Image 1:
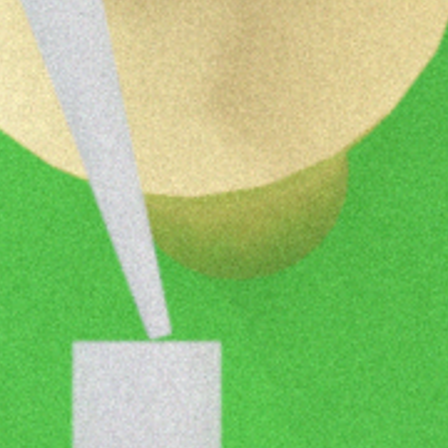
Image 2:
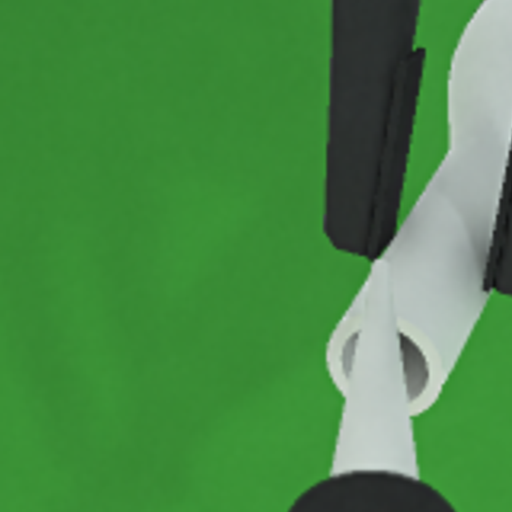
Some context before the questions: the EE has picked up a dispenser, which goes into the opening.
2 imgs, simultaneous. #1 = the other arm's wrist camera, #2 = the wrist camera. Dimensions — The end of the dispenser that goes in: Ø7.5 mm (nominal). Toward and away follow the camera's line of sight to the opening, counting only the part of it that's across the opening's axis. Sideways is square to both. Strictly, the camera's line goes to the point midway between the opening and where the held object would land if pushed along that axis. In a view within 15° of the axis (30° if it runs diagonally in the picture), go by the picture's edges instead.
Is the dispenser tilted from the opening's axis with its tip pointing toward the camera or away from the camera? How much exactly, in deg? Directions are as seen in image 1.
0°
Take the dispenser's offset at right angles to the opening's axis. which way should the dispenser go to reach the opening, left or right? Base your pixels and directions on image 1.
left
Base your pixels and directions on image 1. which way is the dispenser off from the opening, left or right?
right
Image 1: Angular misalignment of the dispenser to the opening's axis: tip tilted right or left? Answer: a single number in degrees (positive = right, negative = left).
16
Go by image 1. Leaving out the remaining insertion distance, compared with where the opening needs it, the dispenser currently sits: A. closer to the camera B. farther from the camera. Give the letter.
A
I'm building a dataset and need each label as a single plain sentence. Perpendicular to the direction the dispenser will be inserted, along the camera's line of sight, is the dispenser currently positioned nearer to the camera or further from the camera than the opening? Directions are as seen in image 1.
It is positioned nearer to the camera.
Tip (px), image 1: [160, 336]
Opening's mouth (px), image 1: [147, 341]
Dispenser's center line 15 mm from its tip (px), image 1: [97, 121]
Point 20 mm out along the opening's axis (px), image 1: [147, 74]
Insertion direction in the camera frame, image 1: [0.00, 1.00, 0.04]
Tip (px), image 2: [380, 266]
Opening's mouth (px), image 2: [384, 366]
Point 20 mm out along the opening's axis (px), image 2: [313, 491]
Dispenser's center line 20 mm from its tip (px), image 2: [377, 396]
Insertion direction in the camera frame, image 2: [0.25, -0.61, 0.75]
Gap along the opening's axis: 0.4 mm
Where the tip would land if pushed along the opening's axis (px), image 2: [381, 264]
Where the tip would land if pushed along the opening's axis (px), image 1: [160, 341]
